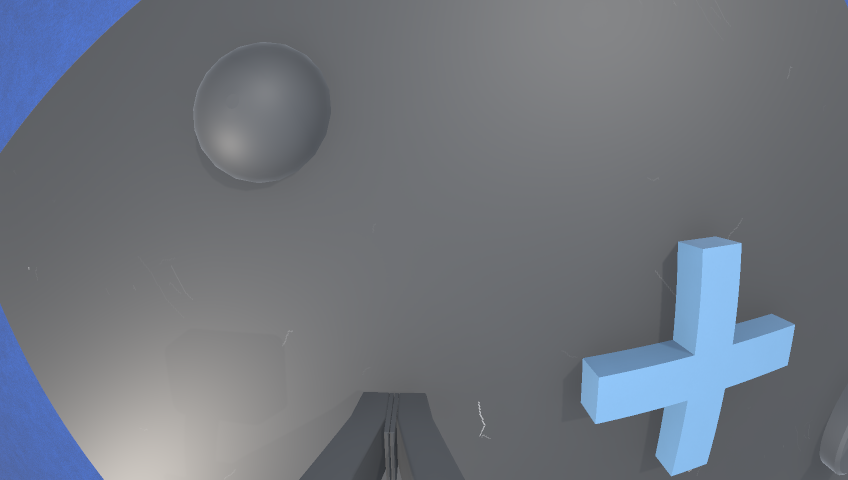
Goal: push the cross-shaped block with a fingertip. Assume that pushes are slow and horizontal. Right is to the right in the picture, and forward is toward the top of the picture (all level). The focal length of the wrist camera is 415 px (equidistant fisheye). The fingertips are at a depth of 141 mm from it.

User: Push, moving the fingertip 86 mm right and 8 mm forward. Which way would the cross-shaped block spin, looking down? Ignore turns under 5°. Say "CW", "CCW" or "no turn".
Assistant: no turn
